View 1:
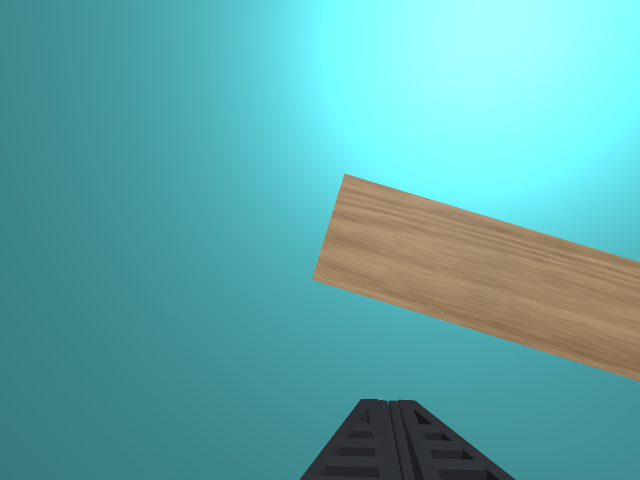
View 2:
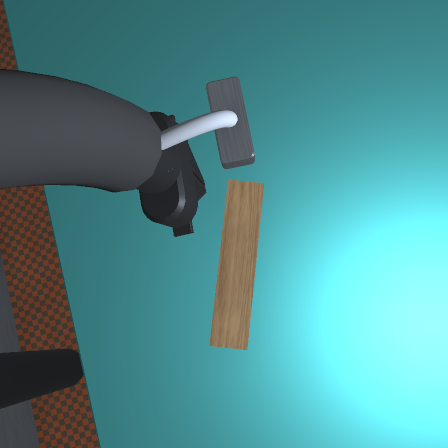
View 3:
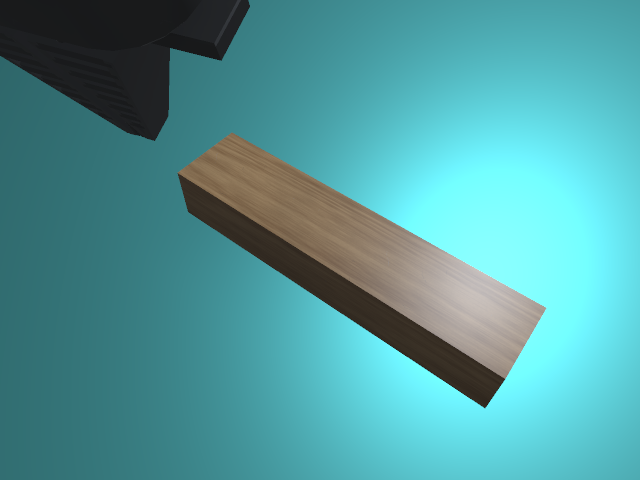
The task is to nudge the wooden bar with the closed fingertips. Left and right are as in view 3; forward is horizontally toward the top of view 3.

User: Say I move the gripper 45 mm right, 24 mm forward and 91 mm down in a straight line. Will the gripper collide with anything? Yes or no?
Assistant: Yes
